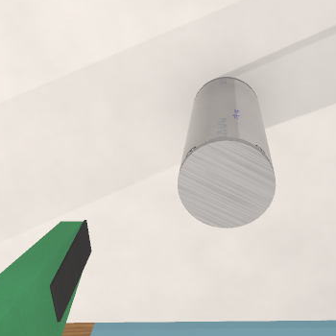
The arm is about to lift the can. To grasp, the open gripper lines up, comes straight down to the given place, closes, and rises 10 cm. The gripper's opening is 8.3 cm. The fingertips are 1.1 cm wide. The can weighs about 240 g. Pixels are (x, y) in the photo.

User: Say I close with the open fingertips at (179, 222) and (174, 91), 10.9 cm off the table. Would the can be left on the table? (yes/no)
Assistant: yes
